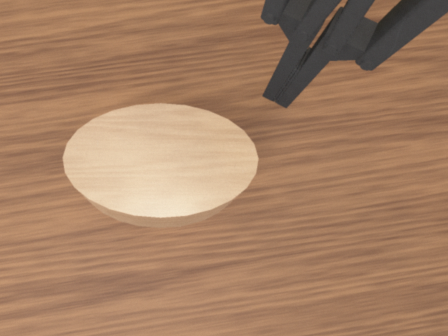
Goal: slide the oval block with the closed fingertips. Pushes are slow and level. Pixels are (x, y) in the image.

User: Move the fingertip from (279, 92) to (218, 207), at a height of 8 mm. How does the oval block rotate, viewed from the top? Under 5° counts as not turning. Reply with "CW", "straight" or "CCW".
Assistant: CW
